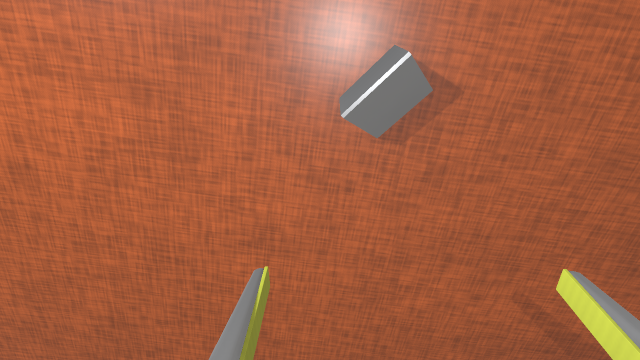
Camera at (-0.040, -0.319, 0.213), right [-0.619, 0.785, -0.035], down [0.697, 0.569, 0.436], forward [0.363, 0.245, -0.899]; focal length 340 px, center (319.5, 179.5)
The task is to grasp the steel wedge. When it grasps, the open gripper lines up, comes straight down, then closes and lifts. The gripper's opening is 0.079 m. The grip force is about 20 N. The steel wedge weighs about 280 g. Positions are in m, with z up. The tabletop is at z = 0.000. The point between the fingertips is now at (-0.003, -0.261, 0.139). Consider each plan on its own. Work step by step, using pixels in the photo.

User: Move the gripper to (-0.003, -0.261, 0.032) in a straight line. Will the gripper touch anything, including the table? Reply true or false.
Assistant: Path of the gripper's tip: (411, 277) to (372, 144)
Height above the table: 0.139 m to 0.032 m
Nothing is in the way.
Answer: false

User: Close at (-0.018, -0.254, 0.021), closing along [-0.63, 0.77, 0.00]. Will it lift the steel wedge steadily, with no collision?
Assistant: Open fingertips: (327, 127) and (465, 126)
Their height above the table: 0.021 m
Way in: clear.
The fingers overlap it by 0.008 m from their tips.
They meet a corner or a slope.
That's too steep for friction to hold.
Answer: No
